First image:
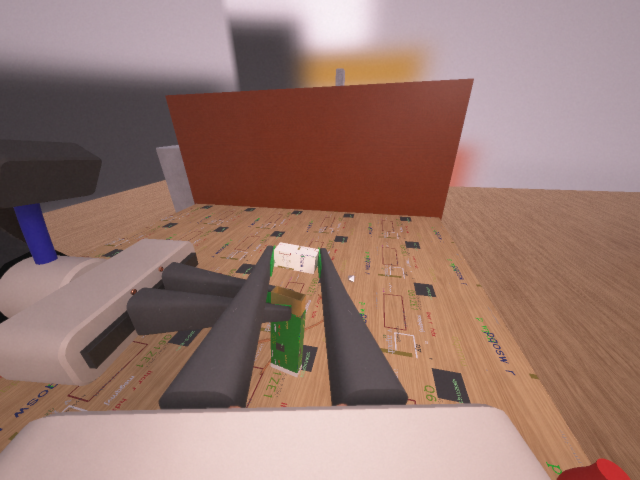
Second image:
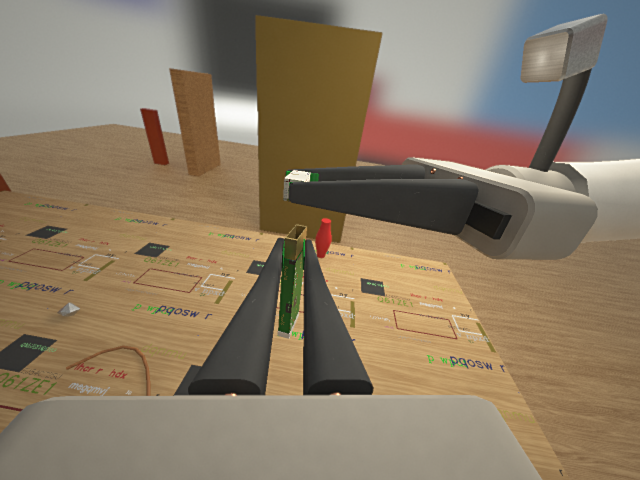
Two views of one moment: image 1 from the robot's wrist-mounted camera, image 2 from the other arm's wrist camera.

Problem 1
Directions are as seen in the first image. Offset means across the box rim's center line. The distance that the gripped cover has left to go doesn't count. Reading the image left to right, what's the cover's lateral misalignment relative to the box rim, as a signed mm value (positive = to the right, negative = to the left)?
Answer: +5.6 mm
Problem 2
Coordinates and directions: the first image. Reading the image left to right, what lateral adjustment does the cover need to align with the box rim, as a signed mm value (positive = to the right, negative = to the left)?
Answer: -5.6 mm
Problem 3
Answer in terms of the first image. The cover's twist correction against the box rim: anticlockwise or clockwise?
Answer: The twist correction is clockwise.
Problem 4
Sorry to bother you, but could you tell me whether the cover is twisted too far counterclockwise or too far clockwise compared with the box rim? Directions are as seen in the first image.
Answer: Counterclockwise
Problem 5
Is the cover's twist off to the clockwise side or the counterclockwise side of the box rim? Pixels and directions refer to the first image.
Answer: counterclockwise
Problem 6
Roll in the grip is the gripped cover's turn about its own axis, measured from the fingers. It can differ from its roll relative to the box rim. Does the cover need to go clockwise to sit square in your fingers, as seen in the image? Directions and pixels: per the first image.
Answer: No
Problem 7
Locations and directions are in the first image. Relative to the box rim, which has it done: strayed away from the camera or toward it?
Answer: away
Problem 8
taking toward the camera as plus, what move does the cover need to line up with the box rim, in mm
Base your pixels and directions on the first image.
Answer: +1.5 mm
